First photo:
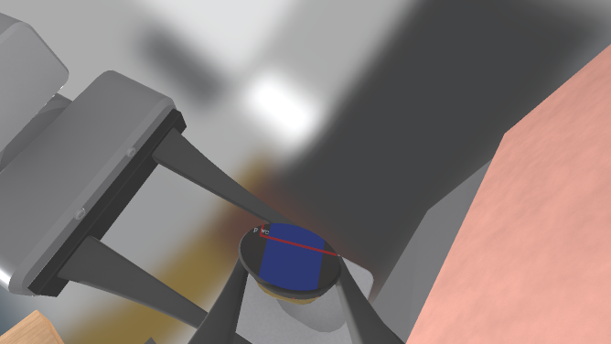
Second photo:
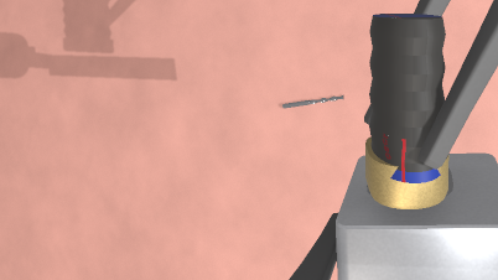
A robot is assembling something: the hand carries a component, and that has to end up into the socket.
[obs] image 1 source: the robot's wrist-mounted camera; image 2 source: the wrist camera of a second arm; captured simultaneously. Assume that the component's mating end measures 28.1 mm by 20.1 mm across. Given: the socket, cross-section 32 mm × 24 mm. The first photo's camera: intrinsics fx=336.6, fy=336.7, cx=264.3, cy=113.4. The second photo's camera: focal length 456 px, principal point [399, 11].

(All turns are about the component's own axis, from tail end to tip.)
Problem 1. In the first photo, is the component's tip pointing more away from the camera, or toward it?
away

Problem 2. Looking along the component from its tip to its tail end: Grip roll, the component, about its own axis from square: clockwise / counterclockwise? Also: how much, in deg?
counterclockwise, 15°
